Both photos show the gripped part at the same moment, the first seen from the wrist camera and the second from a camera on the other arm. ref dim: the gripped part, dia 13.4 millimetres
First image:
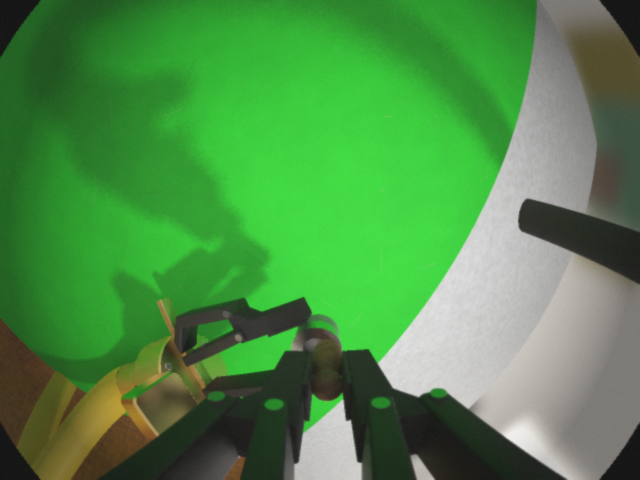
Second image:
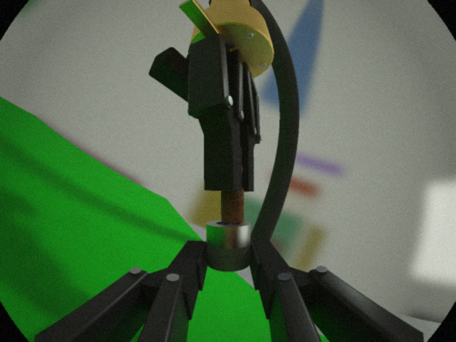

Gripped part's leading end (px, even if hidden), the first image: [327, 351]
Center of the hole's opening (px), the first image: [316, 351]
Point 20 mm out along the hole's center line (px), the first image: [314, 371]
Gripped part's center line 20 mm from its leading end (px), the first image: [327, 371]
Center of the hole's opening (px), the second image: [228, 223]
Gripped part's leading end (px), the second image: [232, 221]
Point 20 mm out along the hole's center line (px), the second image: [228, 187]
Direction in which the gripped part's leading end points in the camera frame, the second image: [0.00, 0.99, -0.15]
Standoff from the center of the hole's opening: 0.2 mm
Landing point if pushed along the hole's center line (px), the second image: [232, 221]
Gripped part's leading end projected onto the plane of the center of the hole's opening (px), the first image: [327, 351]
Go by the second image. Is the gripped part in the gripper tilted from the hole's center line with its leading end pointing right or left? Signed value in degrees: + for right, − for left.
0
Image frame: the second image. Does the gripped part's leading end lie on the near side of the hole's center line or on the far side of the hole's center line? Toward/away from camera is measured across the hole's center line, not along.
Far side
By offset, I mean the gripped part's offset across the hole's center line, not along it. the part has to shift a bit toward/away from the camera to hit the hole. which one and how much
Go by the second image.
toward, 4.7 mm
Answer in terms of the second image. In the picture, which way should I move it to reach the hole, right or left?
left
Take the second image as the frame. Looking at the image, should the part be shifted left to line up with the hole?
Yes
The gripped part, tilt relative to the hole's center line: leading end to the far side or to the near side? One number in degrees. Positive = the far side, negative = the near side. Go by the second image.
1
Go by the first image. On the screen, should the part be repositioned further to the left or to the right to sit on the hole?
It should be repositioned further to the left.
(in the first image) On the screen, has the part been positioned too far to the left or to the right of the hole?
It has been positioned too far to the right.
